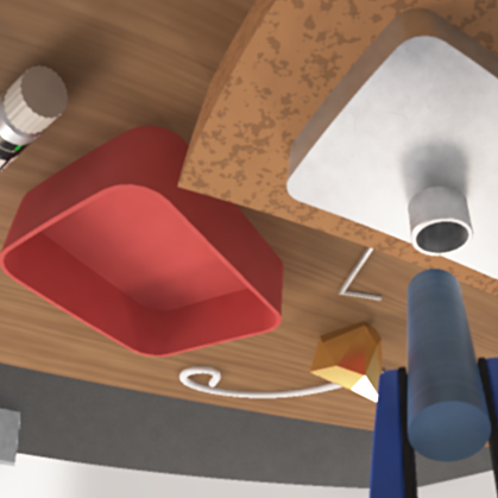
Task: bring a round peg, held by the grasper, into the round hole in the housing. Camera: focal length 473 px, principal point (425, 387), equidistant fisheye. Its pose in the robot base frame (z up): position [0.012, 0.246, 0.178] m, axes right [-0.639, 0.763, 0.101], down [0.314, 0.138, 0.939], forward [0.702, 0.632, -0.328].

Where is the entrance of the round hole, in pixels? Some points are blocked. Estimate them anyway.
(442, 237)
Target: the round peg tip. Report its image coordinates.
(434, 293)
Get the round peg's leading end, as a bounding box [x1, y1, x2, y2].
[406, 268, 460, 316]
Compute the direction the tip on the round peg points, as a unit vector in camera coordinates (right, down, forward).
[-0.04, -0.61, 0.79]
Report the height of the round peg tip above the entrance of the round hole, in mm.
17.4
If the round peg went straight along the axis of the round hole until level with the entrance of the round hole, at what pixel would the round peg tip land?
(427, 239)
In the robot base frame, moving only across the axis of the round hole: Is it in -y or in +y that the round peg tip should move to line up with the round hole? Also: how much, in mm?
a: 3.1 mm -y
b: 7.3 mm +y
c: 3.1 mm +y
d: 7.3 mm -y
c
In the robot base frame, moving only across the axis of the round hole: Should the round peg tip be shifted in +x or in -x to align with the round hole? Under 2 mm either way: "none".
-x
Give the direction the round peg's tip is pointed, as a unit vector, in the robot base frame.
[0.38, 0.39, -0.84]
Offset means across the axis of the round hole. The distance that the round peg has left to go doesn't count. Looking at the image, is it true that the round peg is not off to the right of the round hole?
Yes
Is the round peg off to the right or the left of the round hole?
It's off to the left.
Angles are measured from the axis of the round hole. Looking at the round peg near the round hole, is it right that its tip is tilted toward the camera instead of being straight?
No
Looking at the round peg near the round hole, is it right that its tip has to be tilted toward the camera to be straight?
Yes
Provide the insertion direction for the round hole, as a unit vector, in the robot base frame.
[0.00, 0.00, -1.00]
